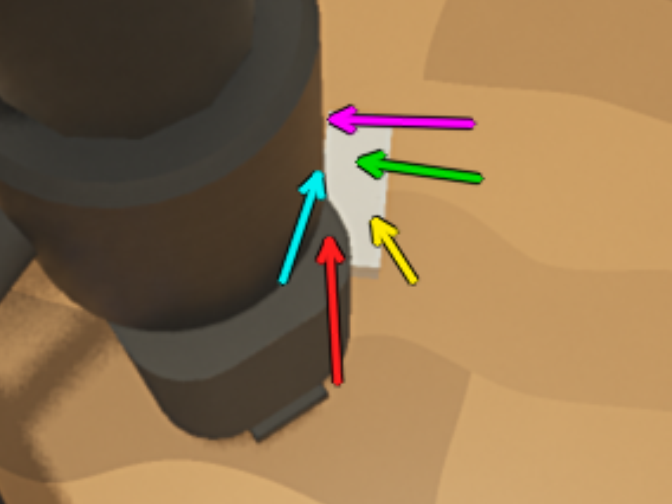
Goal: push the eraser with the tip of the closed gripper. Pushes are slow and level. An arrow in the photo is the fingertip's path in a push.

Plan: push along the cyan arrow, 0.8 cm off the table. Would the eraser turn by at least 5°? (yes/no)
no
